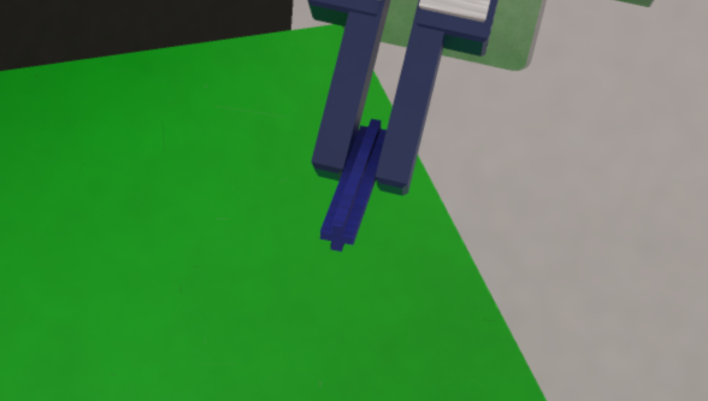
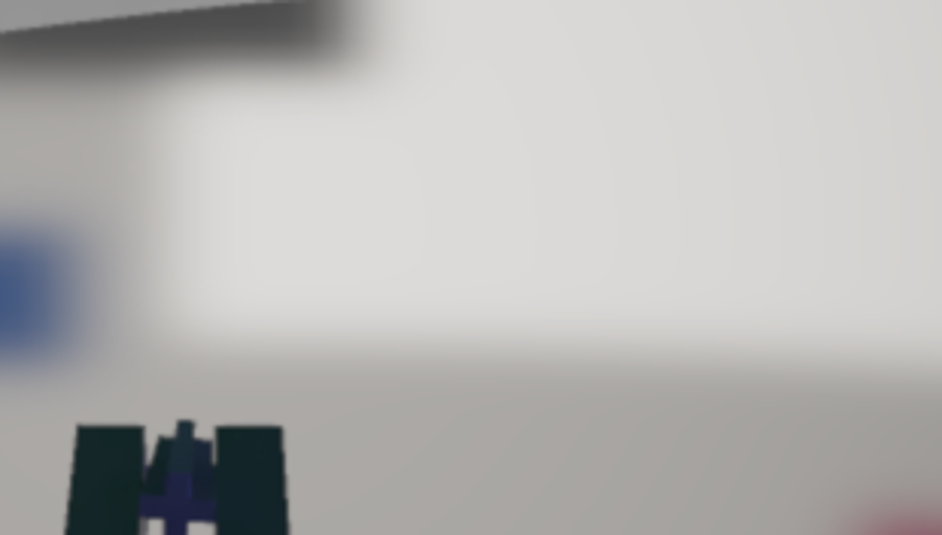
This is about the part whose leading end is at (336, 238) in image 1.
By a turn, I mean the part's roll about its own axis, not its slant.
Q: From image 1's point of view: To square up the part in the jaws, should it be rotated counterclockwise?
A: no
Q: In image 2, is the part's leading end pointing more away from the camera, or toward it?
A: away
